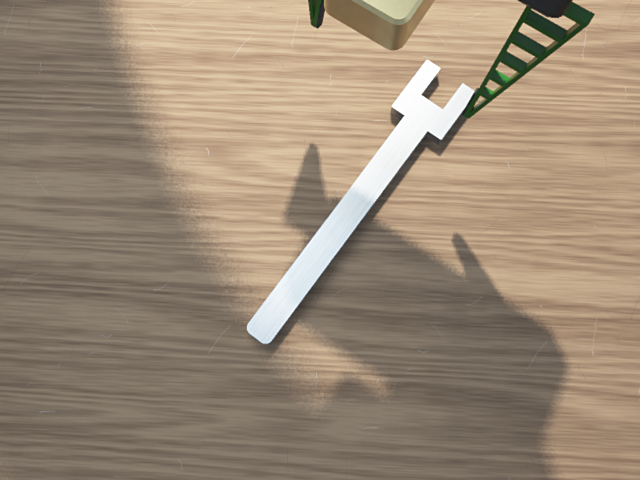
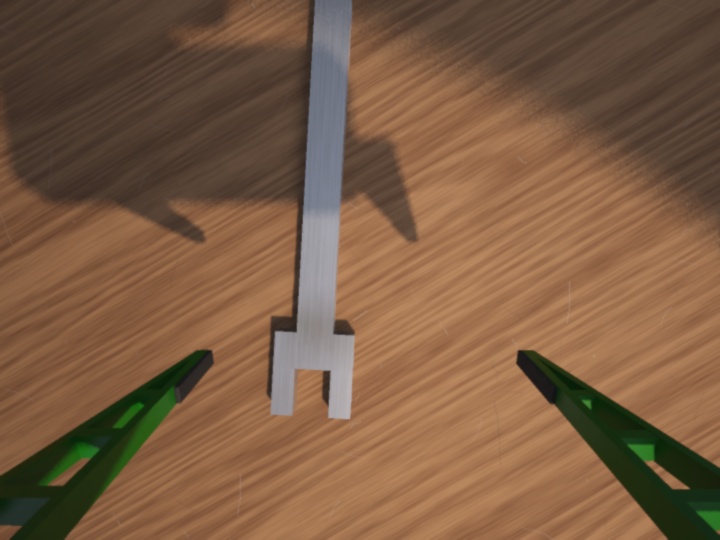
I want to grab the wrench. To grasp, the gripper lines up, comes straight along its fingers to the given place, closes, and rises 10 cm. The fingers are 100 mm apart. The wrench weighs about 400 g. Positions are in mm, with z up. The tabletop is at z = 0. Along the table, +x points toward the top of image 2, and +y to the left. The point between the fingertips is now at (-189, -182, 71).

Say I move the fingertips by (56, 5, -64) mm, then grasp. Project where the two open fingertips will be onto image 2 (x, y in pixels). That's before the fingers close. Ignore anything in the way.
(260, 218) and (450, 218)

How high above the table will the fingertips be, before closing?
7 mm

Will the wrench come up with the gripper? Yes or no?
Yes

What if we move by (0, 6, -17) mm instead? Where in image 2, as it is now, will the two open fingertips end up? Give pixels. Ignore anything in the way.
(219, 345) and (479, 345)
